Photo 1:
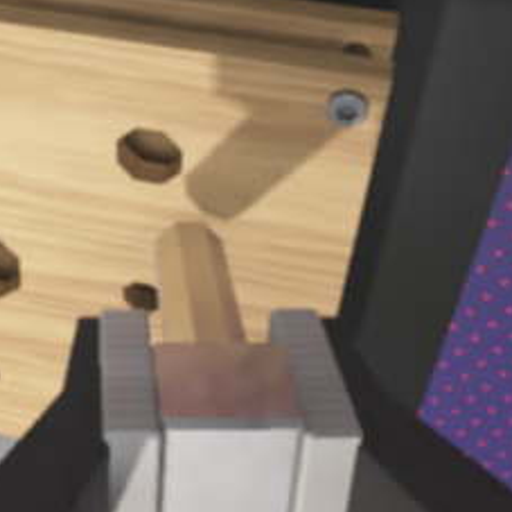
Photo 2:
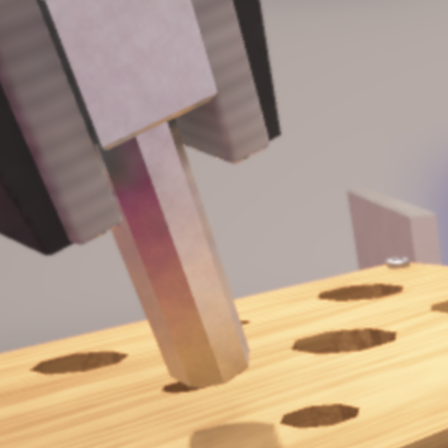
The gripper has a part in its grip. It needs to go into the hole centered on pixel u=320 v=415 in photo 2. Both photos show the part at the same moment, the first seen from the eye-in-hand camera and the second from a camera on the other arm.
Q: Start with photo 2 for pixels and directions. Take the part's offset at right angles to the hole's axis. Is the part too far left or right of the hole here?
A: left
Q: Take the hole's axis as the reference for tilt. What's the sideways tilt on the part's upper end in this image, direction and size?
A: Left, 5.1°
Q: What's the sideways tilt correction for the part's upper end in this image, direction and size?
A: Right, 5.1°
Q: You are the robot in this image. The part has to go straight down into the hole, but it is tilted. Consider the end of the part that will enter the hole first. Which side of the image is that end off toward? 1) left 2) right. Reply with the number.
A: 2
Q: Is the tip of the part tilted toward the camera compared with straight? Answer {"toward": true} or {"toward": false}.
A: {"toward": false}
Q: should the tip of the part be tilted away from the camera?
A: no
